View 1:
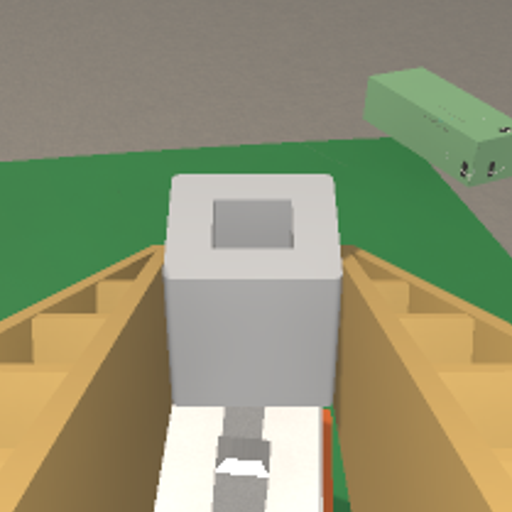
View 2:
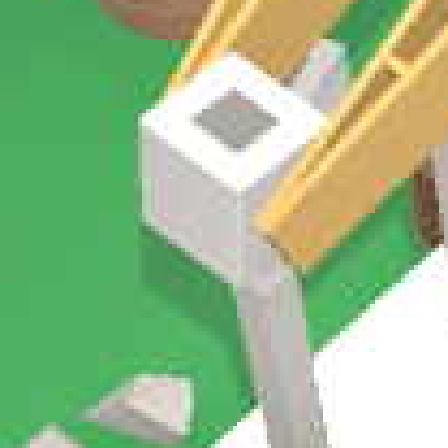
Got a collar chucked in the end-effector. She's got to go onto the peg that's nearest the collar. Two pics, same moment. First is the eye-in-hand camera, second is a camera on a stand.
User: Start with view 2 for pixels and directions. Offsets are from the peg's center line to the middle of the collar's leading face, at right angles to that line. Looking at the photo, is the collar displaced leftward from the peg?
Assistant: Yes

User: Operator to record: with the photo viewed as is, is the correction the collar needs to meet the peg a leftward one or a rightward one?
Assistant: Rightward

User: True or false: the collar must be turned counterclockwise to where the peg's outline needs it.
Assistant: False

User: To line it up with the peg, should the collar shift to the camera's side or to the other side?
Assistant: the other side

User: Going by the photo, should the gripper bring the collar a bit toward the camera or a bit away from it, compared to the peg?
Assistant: A bit away from the camera, 1.7 mm.

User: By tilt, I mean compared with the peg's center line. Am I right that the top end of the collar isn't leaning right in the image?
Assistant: No
